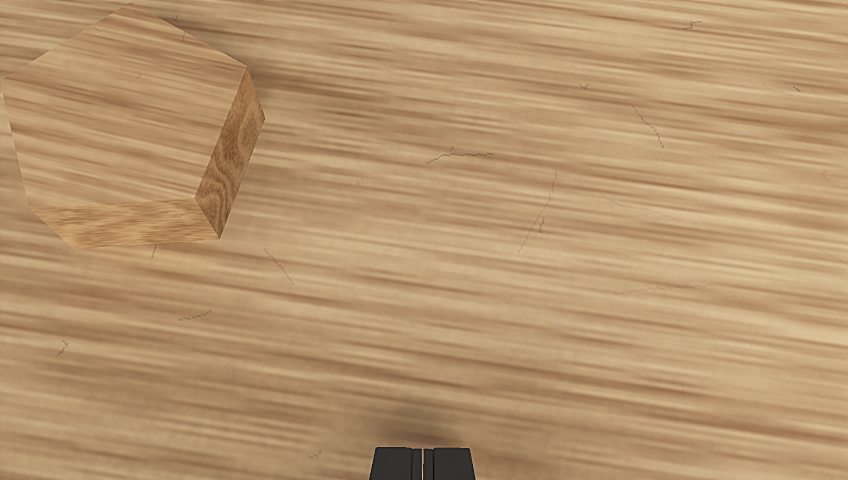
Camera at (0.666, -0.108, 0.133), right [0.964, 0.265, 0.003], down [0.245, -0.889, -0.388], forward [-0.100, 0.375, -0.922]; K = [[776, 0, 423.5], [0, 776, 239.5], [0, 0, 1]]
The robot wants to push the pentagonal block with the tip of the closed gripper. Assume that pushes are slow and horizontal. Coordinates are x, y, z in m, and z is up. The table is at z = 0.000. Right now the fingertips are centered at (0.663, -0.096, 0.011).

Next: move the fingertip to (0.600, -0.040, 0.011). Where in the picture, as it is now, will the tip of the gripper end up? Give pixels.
(172, 84)

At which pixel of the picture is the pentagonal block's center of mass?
(137, 133)

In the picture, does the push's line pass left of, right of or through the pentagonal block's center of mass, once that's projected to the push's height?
Right of it

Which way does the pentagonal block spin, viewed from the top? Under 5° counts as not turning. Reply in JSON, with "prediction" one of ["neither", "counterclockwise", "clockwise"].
{"prediction": "counterclockwise"}

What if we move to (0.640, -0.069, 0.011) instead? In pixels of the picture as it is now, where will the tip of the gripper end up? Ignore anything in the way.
(329, 275)

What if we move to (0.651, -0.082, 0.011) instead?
(370, 367)

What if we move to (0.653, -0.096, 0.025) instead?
(353, 448)
